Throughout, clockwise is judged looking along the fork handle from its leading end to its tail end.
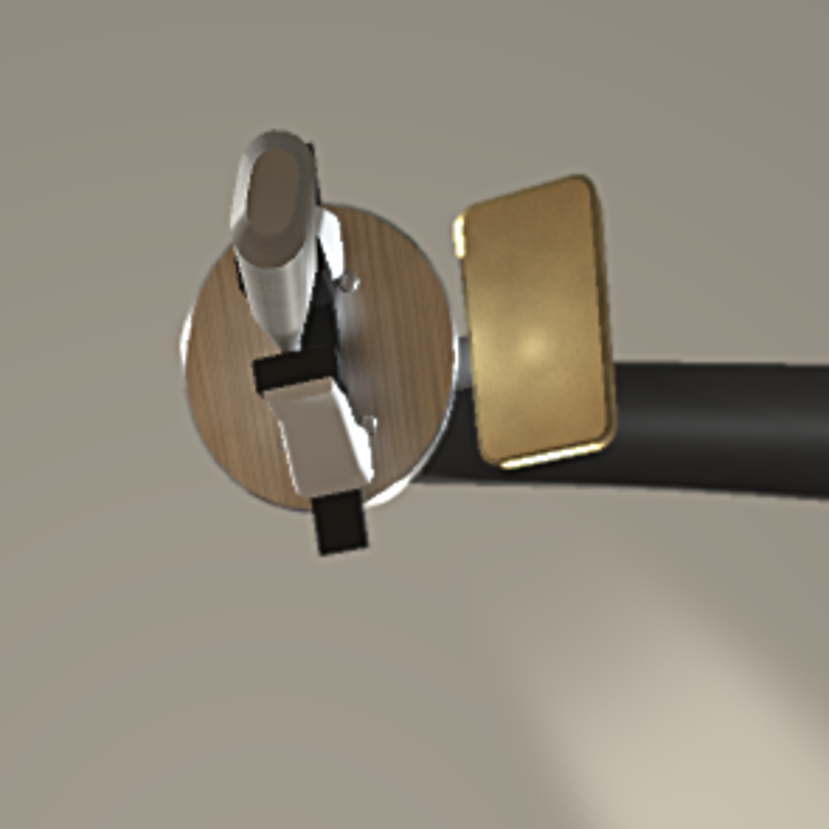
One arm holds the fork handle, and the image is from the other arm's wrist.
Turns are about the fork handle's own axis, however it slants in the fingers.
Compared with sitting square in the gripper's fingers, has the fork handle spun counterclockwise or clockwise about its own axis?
clockwise
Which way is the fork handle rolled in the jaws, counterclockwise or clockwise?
clockwise
